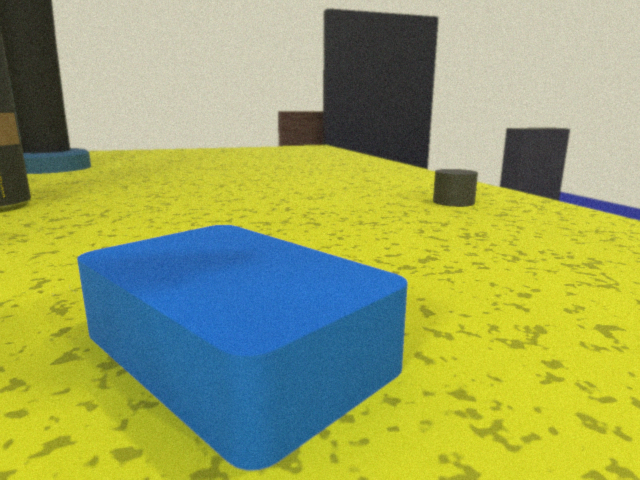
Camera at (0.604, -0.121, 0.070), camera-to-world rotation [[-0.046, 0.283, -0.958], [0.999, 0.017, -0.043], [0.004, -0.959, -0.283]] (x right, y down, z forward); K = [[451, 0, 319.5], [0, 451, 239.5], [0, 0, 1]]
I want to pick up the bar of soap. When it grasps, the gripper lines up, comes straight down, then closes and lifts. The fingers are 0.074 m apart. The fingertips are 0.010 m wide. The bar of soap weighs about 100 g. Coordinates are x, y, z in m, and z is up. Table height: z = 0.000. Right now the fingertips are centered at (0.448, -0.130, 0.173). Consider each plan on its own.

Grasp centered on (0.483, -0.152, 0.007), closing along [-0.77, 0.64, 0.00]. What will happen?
It's held firmly, and lifts cleanly.

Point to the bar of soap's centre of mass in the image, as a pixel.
(233, 308)

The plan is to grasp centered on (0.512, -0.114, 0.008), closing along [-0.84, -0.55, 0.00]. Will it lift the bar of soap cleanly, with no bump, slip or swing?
No.

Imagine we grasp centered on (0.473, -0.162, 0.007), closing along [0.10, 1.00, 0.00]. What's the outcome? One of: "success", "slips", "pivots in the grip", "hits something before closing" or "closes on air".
hits something before closing

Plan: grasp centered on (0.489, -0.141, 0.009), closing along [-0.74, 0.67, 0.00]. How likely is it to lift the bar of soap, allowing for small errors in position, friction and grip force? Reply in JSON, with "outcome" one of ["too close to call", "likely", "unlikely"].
{"outcome": "likely"}

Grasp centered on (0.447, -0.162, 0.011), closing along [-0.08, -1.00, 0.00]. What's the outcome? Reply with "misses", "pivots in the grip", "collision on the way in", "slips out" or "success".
slips out

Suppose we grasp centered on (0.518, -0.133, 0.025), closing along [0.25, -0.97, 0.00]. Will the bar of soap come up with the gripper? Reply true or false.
false

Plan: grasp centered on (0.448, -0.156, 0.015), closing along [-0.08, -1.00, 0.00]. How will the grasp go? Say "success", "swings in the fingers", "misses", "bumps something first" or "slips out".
slips out

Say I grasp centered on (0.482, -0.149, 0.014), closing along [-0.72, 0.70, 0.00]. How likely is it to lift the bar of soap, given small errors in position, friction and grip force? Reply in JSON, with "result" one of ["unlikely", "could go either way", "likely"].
{"result": "likely"}

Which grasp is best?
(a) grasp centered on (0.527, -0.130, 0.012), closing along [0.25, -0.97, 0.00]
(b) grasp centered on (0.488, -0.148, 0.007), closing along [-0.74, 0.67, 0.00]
(b)
